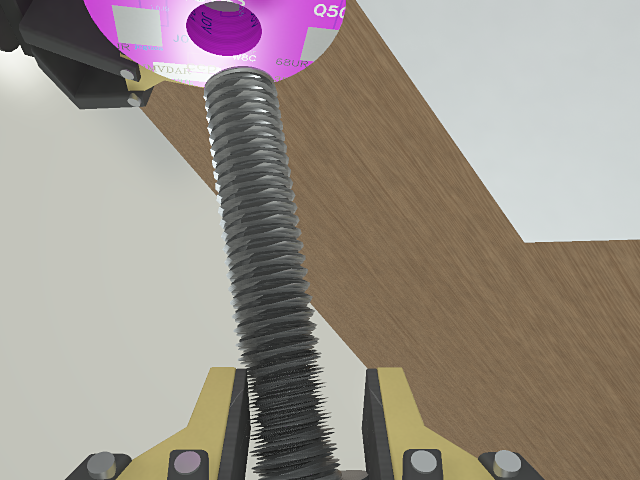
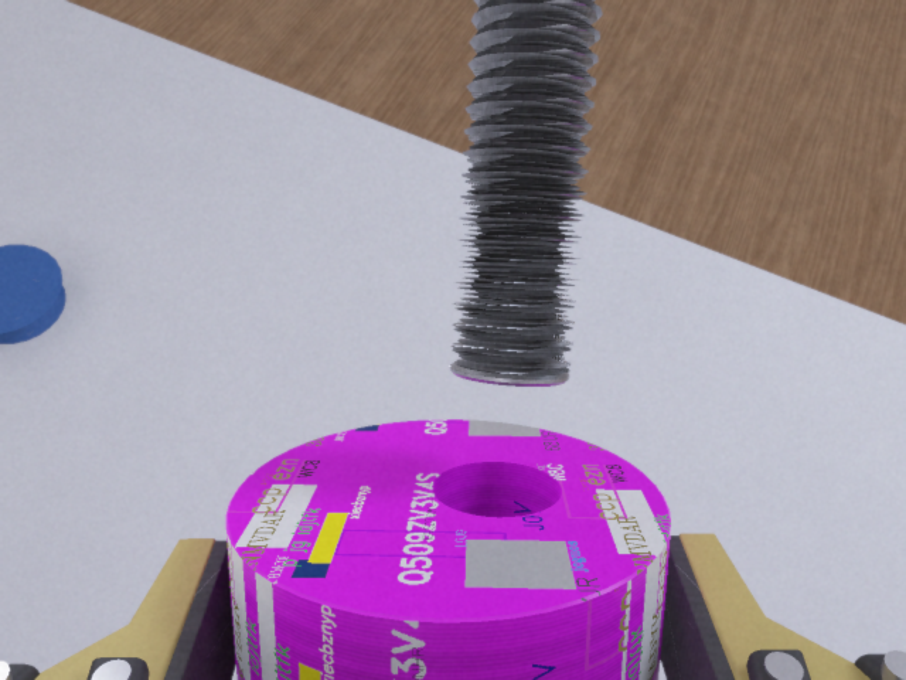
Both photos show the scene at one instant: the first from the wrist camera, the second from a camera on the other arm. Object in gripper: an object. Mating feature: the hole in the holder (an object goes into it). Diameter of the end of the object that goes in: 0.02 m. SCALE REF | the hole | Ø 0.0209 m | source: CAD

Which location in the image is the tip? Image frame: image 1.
x=239, y=86

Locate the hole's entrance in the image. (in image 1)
x=224, y=30

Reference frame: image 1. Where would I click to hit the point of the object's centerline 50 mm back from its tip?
x=265, y=261

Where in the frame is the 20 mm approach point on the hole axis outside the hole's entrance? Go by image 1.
x=223, y=89

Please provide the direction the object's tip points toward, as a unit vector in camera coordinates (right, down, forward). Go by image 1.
[-0.17, -0.94, 0.29]

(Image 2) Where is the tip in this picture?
x=509, y=376

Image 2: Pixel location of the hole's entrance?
x=496, y=487

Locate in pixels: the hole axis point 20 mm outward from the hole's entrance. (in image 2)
x=499, y=367

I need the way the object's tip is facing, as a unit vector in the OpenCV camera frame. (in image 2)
[-0.07, 0.99, 0.11]

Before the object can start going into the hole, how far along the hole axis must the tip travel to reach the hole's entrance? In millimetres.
17 mm

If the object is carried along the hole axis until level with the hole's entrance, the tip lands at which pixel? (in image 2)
x=506, y=476

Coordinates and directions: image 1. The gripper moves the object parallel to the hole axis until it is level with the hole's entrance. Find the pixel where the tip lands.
x=239, y=36

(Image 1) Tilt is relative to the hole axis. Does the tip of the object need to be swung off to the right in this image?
Yes.

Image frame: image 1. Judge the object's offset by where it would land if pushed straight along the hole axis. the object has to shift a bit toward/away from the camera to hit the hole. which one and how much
toward, 2 mm

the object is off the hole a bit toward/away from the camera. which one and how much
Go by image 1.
away, 2 mm

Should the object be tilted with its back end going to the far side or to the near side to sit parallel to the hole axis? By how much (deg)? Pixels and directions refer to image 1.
Near side, 4°

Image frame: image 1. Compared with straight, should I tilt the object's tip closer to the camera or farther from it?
Farther from the camera.

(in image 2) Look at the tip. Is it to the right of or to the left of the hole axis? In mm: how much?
Right, 2 mm

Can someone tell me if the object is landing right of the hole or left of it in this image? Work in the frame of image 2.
It's landing right of it.
